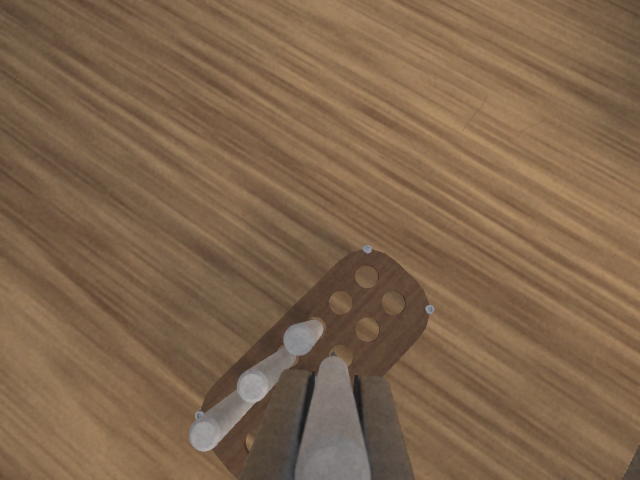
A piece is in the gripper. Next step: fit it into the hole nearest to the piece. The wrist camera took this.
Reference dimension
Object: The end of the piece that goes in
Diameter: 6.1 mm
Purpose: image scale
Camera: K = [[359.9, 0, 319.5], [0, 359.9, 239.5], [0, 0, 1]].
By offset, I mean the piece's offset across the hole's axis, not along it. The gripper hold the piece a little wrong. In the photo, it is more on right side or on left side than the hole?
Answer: Left side
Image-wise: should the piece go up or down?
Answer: Down
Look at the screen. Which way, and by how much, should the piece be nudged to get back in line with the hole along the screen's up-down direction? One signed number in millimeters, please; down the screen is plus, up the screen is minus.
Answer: +3 mm
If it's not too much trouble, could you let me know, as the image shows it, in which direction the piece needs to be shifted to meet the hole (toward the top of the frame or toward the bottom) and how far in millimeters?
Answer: Toward the bottom of the frame, 3 mm
